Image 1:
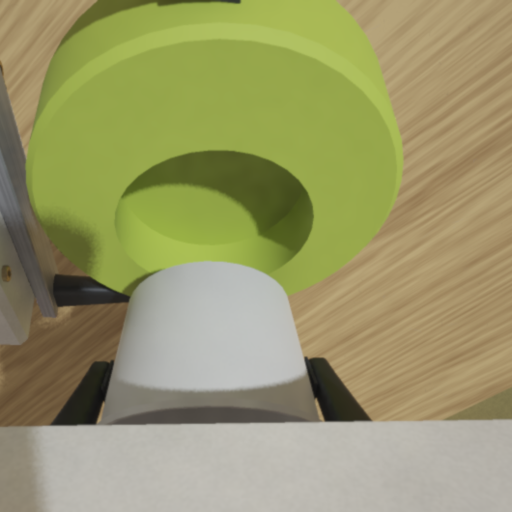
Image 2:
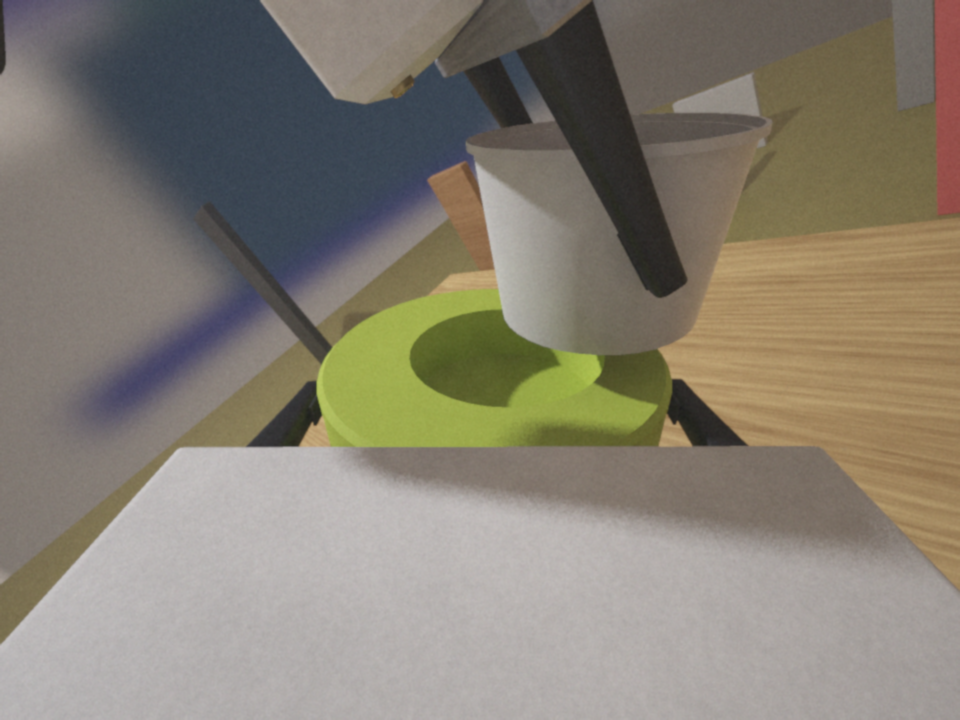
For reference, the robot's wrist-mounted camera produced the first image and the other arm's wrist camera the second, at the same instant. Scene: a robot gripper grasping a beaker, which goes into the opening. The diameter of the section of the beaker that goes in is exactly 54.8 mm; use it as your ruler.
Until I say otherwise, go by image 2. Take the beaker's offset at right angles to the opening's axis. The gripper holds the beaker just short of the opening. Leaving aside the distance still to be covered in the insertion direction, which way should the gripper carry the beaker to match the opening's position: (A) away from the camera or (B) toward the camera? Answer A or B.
B
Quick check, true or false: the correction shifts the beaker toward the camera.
True
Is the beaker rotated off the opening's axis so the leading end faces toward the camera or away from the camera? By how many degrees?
Away, 1°
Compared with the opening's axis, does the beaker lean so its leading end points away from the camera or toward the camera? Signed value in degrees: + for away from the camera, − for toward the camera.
+1
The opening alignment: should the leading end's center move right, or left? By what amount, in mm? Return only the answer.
Left, 26 mm
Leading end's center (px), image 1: (208, 313)
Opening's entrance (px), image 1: (213, 232)
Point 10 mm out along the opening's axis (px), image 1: (214, 259)
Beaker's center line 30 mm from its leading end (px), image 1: (209, 393)
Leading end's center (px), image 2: (595, 306)
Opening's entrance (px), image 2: (505, 349)
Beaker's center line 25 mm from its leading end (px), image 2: (601, 221)
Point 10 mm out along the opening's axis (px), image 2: (506, 320)
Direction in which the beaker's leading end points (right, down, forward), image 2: [0.08, 0.84, 0.53]
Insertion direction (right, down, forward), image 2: [0.02, 0.86, 0.52]
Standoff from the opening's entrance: 13 mm
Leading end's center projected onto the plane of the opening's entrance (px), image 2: (590, 345)
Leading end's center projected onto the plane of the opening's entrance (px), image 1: (207, 281)
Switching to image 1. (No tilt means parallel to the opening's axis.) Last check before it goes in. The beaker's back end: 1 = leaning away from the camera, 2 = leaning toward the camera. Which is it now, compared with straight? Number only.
2
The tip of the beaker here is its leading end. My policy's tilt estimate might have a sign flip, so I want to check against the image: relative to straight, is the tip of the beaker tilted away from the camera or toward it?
The tip is tilted away from the camera.
